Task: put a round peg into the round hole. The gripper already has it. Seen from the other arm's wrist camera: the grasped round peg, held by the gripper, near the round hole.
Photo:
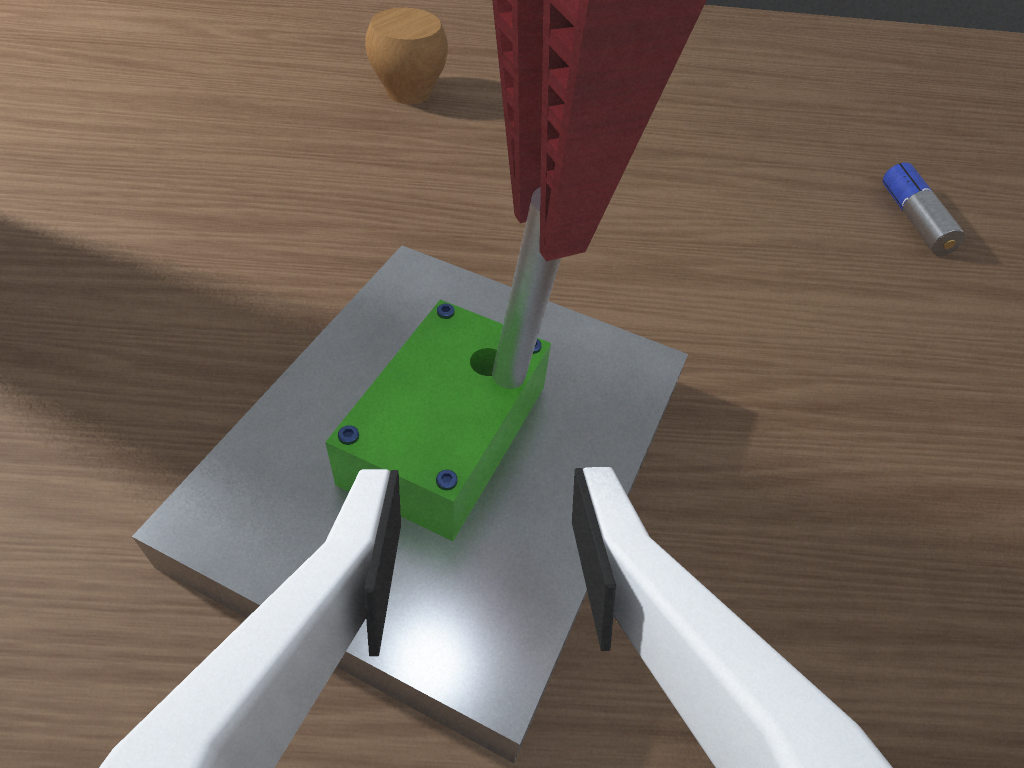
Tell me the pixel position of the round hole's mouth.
(488, 361)
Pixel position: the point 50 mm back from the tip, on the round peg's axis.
(532, 283)
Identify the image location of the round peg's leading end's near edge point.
(507, 388)
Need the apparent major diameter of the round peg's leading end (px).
33 px
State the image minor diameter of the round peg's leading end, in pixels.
27 px
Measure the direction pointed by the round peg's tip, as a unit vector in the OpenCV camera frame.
[-0.15, 0.54, 0.83]
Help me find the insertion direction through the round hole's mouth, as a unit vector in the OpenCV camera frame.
[-0.07, 0.63, 0.77]
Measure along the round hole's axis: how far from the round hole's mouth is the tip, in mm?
2 mm
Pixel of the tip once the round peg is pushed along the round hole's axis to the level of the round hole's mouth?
(508, 378)
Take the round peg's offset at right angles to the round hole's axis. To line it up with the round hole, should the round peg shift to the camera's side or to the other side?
the other side
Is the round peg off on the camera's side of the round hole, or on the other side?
the camera's side
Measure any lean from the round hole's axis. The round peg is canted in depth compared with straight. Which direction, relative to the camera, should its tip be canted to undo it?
Toward the camera
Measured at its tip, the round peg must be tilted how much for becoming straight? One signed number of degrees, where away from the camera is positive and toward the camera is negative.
-6°
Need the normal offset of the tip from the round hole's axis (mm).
10 mm
